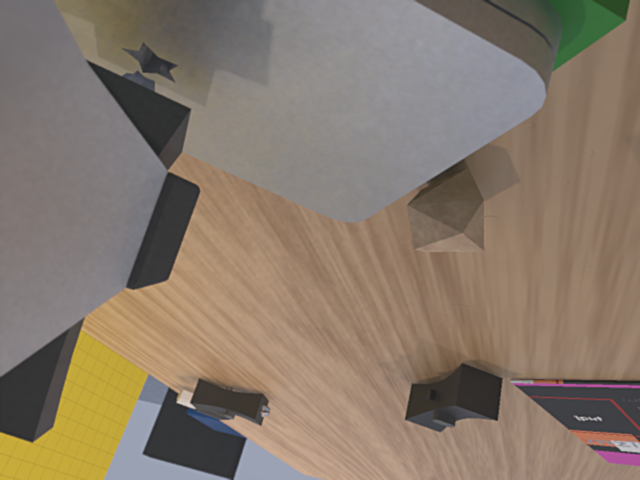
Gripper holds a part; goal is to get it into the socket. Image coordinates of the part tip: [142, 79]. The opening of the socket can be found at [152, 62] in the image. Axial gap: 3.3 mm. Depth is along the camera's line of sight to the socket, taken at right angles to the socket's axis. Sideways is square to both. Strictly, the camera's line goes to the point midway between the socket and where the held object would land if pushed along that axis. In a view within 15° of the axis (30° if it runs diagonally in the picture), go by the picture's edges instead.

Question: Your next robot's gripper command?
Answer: It's lined up and straight, so push it straight in.
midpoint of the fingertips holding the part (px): [83, 198]
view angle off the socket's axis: 64°
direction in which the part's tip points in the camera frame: [0.32, -0.90, 0.30]
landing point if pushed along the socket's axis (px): [151, 62]
